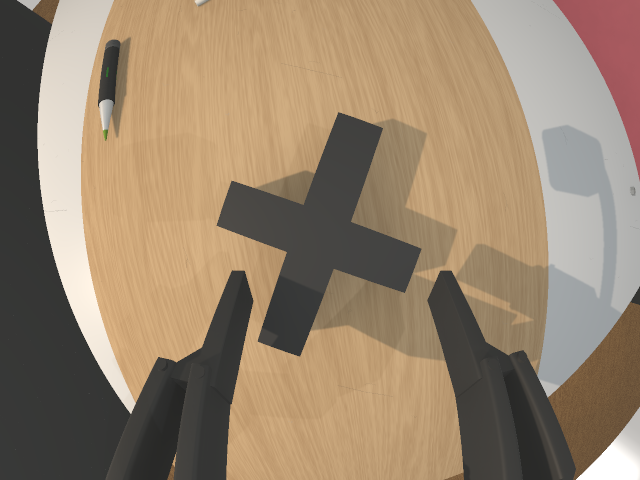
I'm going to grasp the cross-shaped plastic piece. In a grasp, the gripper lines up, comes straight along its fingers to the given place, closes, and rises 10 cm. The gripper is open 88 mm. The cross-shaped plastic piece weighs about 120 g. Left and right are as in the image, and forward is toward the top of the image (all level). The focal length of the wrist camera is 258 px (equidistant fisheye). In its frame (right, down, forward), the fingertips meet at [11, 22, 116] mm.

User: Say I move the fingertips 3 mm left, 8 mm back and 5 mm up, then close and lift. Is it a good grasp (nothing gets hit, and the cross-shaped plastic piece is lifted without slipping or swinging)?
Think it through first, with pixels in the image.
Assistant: Open fingertips: [240, 305] and [429, 304]
Their height above the table: 36 mm
Way in: clear.
The fingers overlap it by 3 mm from their tips.
Width at the pads: 22 mm
Once gripped, the pads press on it about 5° from head-on.
Weight: about 120 g
Center of mass: [319, 235]
The pads can hold that.
Answer: Yes

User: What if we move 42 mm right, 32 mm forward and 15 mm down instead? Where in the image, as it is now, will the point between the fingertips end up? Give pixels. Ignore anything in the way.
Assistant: [420, 220]

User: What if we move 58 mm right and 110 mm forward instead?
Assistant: [447, 78]

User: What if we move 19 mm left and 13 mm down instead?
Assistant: [304, 282]

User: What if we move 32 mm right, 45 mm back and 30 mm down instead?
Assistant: [389, 344]

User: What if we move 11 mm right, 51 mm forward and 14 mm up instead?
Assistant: [373, 170]

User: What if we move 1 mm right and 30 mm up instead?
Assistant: [353, 309]

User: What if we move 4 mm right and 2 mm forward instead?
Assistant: [351, 284]

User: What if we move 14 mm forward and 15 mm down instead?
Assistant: [341, 255]
